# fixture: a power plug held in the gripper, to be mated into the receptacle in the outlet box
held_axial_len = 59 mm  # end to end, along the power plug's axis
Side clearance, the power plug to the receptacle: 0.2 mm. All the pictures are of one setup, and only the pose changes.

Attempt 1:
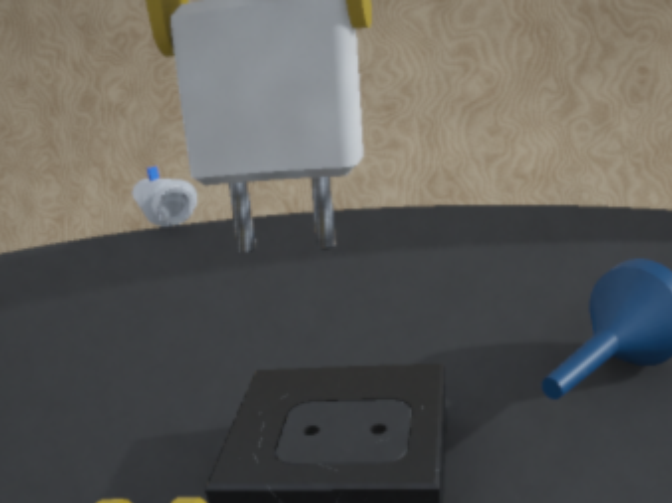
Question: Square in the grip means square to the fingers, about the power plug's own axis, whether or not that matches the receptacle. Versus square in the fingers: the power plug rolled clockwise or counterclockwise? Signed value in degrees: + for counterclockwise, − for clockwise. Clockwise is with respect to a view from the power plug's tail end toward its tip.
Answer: 0
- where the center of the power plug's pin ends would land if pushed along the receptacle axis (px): [319, 438]

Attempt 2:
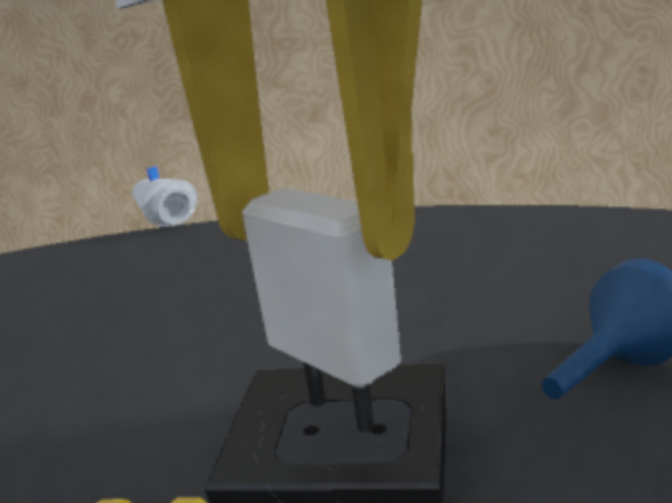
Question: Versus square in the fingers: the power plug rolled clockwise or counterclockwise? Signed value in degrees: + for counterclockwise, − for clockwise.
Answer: -13
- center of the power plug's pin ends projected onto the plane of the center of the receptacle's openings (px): [345, 438]
